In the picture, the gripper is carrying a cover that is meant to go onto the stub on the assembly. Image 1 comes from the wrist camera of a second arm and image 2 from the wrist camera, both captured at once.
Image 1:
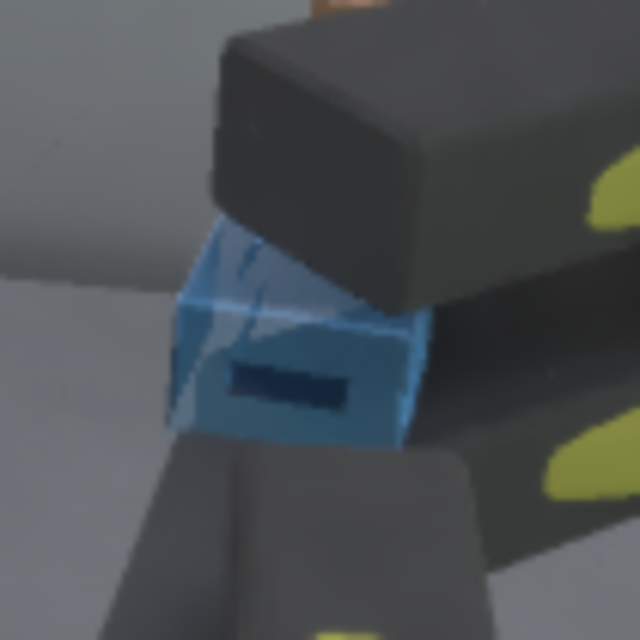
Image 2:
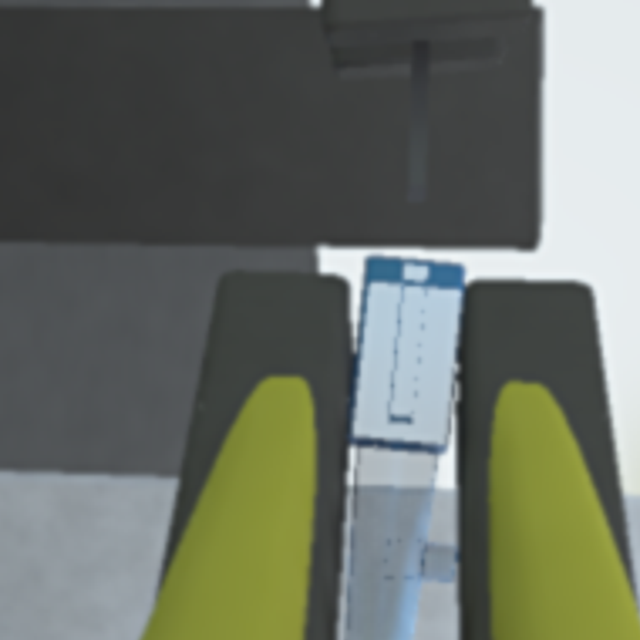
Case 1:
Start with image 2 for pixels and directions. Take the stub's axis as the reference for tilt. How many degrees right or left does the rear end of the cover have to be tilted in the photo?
4.3° right.
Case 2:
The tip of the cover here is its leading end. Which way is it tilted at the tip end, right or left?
right
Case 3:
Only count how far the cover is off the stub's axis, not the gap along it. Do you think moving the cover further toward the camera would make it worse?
Yes
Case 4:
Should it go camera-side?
No.
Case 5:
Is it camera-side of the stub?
Yes.
